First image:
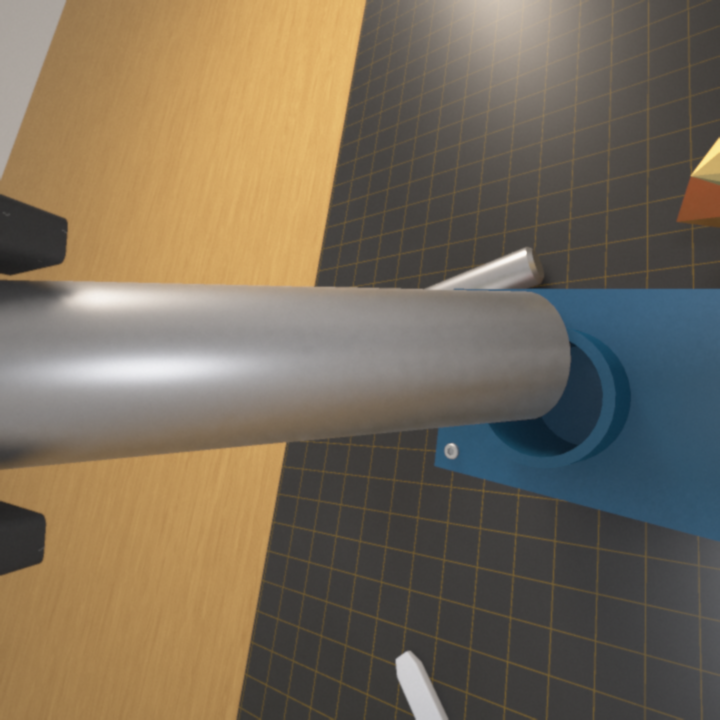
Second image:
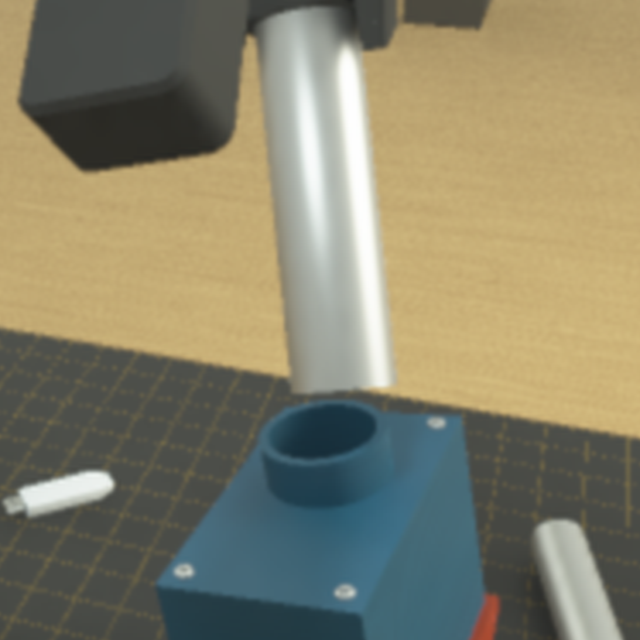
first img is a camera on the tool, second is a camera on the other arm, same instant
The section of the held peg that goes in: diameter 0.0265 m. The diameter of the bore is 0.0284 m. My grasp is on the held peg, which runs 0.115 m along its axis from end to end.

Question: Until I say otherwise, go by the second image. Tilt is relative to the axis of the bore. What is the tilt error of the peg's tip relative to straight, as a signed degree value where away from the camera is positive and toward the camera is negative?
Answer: -27°
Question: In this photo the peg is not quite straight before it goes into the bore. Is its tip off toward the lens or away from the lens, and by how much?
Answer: Toward the lens, 27°
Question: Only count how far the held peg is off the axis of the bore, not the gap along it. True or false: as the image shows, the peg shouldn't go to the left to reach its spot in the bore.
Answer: False
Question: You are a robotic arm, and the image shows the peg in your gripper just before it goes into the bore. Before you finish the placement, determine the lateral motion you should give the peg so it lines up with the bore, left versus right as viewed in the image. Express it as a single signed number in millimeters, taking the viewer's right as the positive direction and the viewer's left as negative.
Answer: -7 mm
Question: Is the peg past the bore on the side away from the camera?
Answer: No
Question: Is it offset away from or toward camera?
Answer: Toward
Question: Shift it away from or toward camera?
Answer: Away
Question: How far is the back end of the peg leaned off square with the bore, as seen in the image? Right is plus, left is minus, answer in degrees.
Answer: 4°
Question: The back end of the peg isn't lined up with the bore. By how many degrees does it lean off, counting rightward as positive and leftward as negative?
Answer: +4°
